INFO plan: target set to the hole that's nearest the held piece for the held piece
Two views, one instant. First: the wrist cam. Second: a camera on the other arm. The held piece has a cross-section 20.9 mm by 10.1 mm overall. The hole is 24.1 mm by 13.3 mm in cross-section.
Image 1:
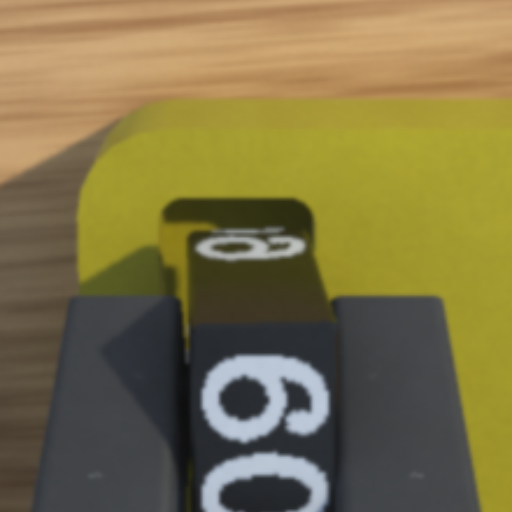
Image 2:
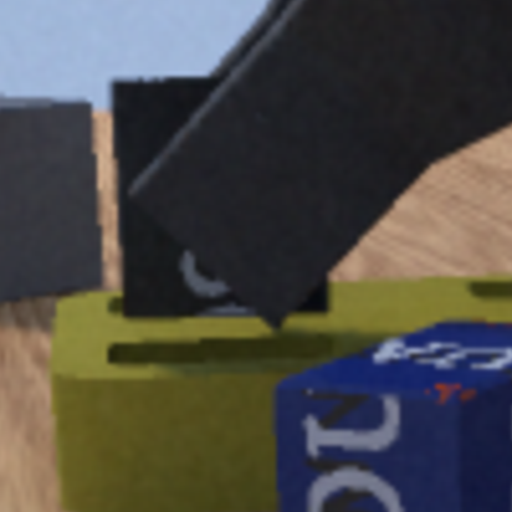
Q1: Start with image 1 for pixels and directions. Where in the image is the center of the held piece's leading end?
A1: (247, 349)
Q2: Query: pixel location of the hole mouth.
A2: (236, 333)
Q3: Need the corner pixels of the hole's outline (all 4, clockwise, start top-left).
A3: (158, 197), (315, 197), (313, 464), (161, 464)
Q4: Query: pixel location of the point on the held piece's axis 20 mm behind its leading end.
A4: (262, 450)
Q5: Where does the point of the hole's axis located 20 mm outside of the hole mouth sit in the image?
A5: (233, 426)
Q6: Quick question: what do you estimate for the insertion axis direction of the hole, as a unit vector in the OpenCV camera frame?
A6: [0.00, -0.18, 0.98]
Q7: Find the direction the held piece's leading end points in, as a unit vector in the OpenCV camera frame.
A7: [-0.06, -0.19, 0.98]
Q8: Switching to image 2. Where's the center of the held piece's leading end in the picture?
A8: (225, 312)
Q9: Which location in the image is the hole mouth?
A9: (226, 349)
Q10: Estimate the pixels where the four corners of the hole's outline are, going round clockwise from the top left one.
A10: (108, 343), (338, 333), (350, 355), (108, 366)
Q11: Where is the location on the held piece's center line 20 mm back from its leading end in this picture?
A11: (216, 108)
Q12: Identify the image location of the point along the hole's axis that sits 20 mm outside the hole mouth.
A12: (216, 147)
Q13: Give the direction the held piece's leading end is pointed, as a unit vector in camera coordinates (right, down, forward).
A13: [0.02, 0.95, 0.31]
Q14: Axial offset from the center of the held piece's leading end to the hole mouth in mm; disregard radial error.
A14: 3.6 mm
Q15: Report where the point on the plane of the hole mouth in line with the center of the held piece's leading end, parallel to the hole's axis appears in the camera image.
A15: (227, 347)
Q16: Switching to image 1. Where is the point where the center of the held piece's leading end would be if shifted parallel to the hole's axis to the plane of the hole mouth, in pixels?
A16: (247, 334)
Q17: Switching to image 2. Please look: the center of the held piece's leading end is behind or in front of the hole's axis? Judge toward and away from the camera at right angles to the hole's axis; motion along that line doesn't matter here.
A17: Behind
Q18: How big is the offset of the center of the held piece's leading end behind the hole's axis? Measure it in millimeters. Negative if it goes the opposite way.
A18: +0.9
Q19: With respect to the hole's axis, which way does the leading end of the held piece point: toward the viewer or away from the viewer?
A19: Toward
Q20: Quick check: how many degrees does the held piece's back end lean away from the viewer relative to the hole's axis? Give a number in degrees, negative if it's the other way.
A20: +3.3
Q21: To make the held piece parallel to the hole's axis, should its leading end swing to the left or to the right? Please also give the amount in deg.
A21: Right, 0.4°
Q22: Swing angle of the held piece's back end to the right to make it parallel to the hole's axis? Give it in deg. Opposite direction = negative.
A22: -0.4
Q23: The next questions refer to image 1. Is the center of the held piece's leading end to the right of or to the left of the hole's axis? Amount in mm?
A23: Right, 0.9 mm
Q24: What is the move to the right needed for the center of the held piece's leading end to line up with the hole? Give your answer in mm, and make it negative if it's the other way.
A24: -0.9
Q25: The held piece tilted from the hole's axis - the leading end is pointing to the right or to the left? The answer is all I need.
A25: Left
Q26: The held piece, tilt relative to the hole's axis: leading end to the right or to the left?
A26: Left
